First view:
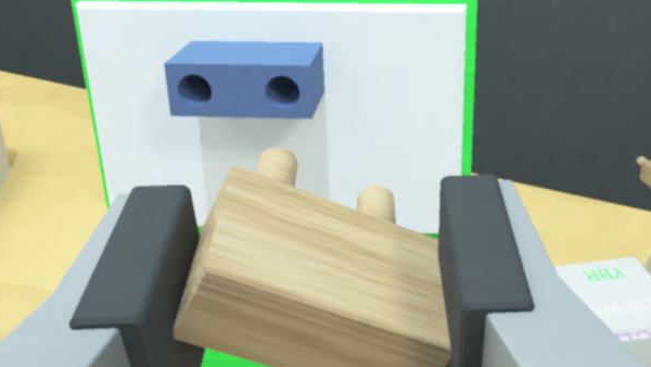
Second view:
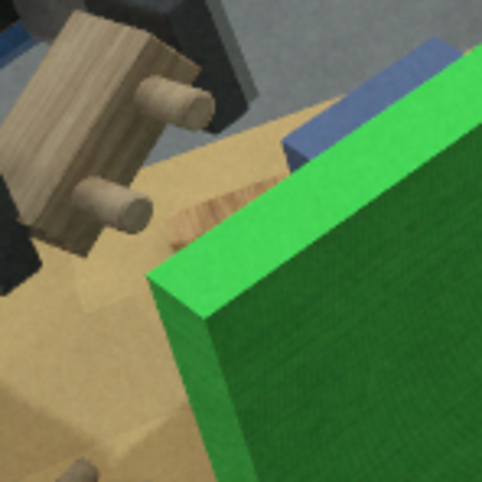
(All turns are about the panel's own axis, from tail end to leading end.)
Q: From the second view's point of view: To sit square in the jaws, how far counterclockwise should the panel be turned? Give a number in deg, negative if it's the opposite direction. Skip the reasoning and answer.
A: -28
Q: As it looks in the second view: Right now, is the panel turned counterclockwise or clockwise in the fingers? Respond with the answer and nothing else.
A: counterclockwise
